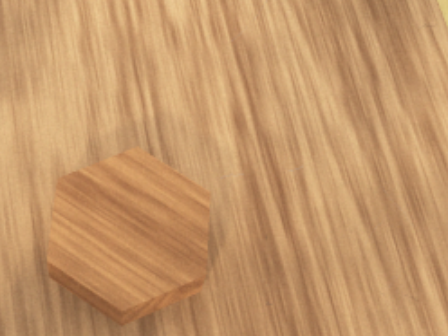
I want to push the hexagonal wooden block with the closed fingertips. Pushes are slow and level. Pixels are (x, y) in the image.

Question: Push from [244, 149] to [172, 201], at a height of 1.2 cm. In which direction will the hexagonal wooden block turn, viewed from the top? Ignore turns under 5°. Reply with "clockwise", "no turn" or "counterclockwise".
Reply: no turn
